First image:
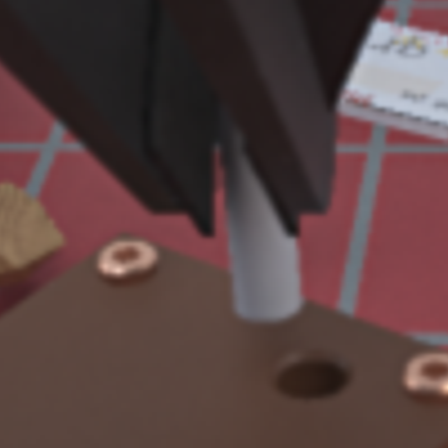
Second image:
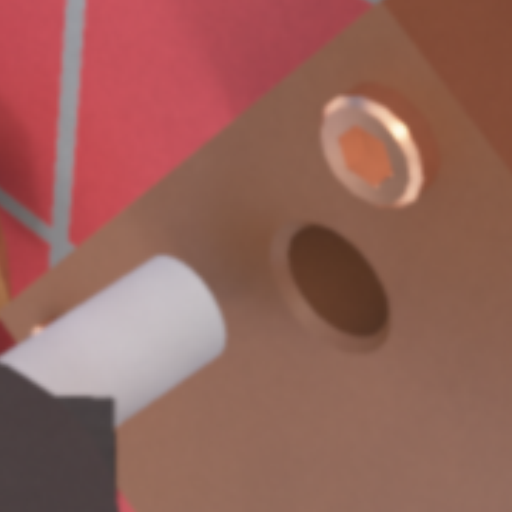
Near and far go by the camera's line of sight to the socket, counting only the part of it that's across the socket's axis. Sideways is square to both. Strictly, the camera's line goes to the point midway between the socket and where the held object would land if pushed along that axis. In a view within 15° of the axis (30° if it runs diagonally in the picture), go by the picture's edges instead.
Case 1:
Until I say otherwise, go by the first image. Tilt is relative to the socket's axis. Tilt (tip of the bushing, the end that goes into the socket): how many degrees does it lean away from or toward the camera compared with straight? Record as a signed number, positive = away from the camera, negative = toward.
-4°
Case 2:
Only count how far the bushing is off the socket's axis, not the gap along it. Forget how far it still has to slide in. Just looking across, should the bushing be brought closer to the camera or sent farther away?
closer
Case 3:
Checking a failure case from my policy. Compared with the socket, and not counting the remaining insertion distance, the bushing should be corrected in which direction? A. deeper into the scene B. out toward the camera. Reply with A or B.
B
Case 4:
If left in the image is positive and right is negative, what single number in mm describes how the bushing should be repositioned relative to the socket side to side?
-4 mm
